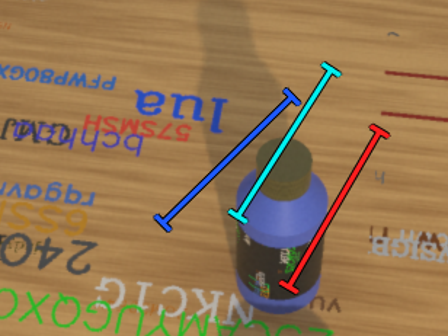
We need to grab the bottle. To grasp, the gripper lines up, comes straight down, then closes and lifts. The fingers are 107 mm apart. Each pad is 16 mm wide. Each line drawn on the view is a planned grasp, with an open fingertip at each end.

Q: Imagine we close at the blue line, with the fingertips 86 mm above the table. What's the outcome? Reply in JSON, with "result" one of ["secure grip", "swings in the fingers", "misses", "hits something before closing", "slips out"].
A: {"result": "misses"}
